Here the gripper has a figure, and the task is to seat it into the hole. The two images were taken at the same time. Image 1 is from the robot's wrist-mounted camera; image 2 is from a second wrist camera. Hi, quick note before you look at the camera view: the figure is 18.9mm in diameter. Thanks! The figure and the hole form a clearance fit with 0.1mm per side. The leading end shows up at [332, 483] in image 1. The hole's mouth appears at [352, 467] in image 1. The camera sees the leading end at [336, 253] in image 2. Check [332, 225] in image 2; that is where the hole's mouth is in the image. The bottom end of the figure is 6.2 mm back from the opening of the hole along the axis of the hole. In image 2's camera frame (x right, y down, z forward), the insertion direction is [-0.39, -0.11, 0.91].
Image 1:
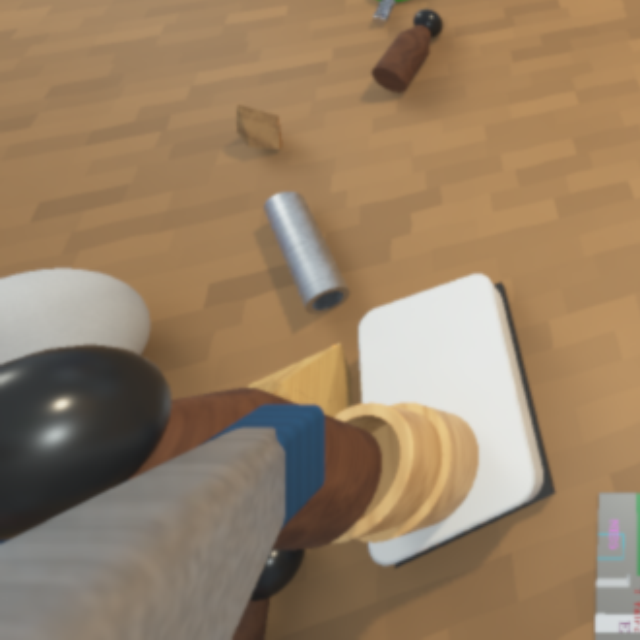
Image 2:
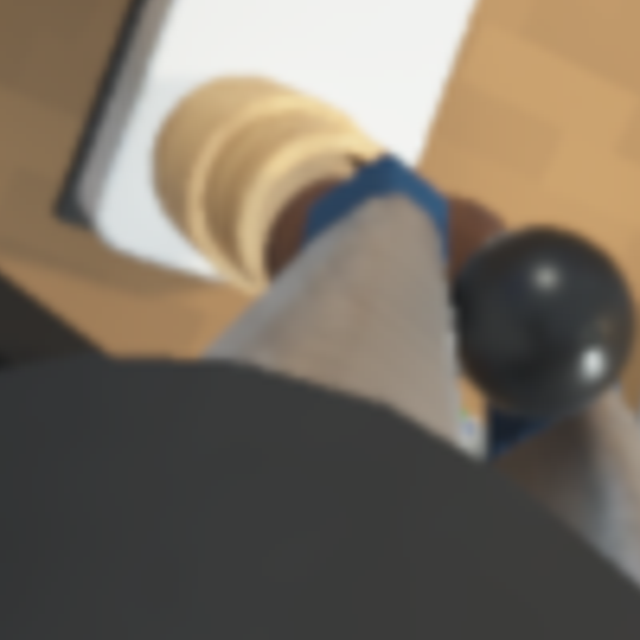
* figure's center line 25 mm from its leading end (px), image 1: [237, 466]
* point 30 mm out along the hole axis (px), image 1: [247, 469]
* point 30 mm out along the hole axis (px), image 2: [422, 287]
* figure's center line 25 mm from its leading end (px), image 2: [421, 281]
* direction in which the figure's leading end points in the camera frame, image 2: [-0.43, 0.01, 0.90]
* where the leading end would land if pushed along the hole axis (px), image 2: [320, 242]
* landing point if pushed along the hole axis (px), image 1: [349, 482]
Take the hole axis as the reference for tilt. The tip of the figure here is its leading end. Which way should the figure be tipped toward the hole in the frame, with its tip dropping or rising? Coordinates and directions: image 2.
rising
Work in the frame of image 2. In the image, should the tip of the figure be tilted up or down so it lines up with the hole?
up
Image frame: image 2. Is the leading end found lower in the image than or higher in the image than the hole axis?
lower
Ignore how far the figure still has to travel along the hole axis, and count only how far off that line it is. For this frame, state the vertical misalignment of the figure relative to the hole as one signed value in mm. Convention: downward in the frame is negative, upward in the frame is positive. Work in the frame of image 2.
-2.0 mm
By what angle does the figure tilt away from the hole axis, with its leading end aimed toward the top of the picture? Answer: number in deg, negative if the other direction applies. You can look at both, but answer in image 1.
-6.6
